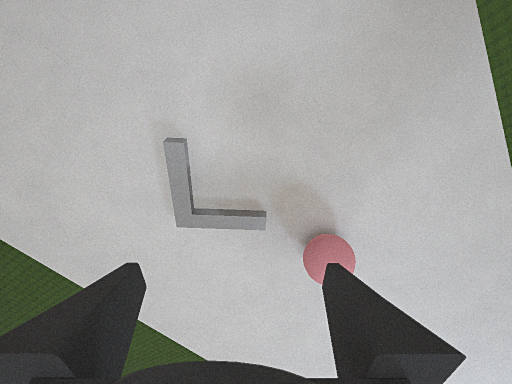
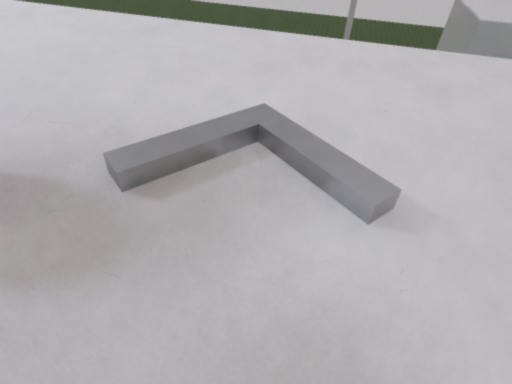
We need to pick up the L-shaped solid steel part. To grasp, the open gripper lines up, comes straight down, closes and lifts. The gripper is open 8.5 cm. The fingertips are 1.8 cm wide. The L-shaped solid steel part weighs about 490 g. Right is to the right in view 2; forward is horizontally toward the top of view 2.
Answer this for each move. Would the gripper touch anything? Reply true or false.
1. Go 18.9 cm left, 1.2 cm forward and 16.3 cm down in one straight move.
true
